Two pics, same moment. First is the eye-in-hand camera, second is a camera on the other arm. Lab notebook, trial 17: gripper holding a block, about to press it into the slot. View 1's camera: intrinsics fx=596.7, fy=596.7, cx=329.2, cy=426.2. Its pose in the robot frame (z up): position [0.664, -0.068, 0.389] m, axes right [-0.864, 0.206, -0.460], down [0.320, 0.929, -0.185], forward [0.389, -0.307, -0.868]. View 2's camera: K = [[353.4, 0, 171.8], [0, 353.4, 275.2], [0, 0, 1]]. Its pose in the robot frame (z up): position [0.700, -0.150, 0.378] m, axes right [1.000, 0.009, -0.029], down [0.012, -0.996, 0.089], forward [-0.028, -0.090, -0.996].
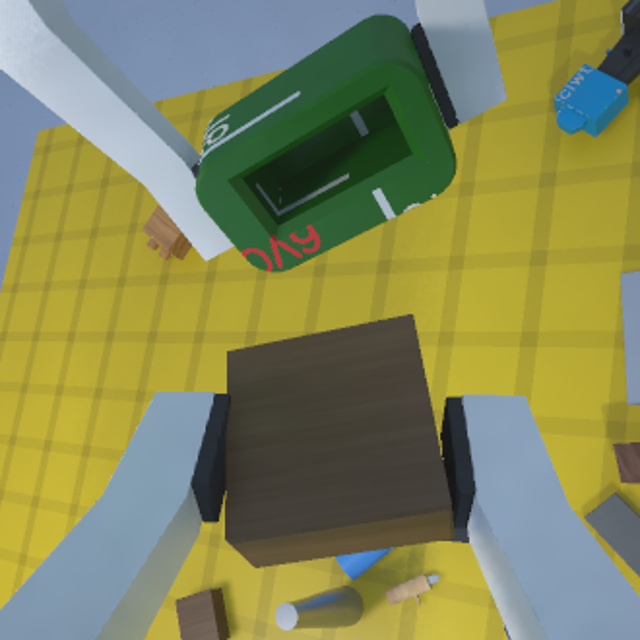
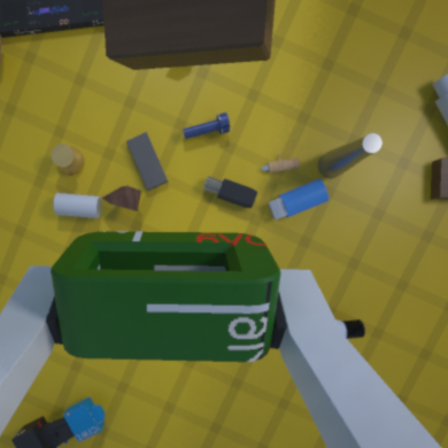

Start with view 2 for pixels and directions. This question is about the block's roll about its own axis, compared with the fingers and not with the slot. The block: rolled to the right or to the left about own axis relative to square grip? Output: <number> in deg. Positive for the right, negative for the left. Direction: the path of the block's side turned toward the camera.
10
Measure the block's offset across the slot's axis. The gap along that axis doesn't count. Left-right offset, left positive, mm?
-6.4 mm
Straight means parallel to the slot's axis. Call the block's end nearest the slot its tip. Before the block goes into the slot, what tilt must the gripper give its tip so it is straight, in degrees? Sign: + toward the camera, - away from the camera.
-6°
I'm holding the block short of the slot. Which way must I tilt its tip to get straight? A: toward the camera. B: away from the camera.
B
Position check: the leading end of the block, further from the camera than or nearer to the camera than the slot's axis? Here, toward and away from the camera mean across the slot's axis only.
further
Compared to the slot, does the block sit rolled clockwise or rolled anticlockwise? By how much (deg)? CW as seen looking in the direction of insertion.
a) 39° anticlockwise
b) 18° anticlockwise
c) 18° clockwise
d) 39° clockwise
c
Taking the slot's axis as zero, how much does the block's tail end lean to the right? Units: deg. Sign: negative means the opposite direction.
0
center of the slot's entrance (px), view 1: (326, 171)
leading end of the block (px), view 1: (325, 353)
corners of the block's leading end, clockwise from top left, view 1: (231, 350), (409, 314), (415, 355), (252, 386)
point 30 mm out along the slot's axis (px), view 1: (331, 268)
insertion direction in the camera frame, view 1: [-0.03, -0.80, 0.60]
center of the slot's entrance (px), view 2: (159, 254)
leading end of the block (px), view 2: (188, 60)
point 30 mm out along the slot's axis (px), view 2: (156, 113)
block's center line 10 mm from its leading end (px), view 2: (189, 1)
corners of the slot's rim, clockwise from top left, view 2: (97, 243), (225, 245), (231, 267), (83, 265)
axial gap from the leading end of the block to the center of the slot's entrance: 39.9 mm
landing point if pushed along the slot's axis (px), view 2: (185, 242)
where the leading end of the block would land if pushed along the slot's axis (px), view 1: (321, 217)
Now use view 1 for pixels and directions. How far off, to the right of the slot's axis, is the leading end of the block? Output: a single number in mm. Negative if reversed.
-1.5
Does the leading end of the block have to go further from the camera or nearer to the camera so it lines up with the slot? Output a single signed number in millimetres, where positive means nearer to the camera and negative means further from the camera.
10.2
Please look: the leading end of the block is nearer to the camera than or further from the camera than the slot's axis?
further
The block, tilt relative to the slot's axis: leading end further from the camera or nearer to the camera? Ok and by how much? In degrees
5° nearer
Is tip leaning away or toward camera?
toward
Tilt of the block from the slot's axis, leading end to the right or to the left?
left
